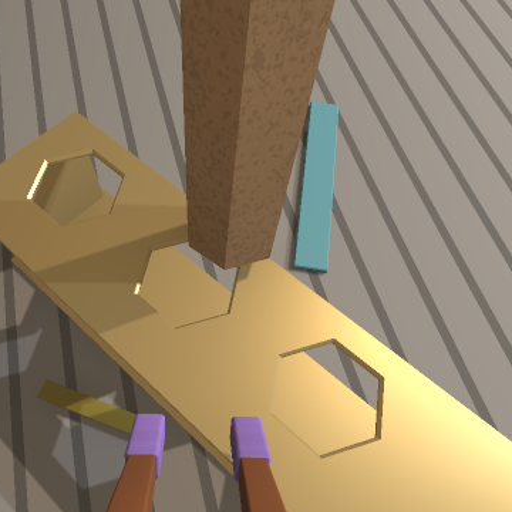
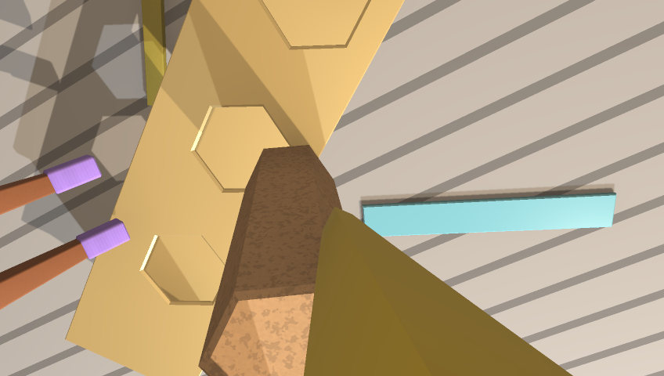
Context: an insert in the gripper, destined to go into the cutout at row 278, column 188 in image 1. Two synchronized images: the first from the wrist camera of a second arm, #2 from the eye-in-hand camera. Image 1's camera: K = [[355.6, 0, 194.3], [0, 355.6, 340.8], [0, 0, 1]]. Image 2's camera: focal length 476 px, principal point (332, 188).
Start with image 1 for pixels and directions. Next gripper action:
Tilt the insert's rear end 10 degrees towards the camera, pivoting on its tip. Move the insert 15.4 mm left and 16.7 mm towards the camera. Then slide it straight in.
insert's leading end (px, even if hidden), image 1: (231, 237)
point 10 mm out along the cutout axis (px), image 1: (187, 264)
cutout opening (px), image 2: (241, 150)
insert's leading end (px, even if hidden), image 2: (289, 182)
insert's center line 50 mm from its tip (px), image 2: (290, 236)
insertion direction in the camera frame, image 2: [0.08, -0.37, 0.92]
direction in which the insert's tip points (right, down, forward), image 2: [-0.08, -0.33, 0.94]
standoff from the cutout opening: 3.8 mm
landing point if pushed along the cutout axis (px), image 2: (291, 179)
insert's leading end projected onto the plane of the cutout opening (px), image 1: (230, 243)

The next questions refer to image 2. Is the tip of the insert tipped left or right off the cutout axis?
left

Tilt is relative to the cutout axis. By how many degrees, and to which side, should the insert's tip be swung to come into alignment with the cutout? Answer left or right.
9 degrees, right
